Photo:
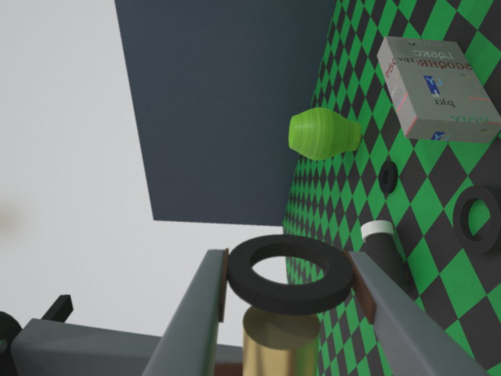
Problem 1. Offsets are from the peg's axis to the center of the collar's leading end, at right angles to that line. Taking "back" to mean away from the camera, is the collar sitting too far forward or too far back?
too far back
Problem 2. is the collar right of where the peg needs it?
yes
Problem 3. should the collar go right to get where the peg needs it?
no
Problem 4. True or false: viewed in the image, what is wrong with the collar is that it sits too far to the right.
True
